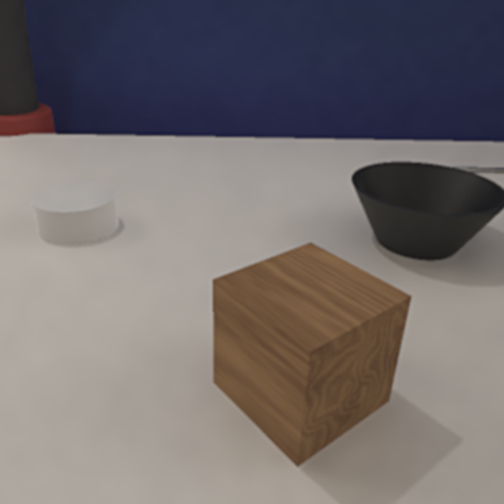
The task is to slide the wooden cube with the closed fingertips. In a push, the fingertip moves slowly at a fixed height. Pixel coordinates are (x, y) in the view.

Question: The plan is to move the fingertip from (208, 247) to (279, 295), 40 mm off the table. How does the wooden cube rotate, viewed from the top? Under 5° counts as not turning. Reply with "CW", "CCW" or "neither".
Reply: neither
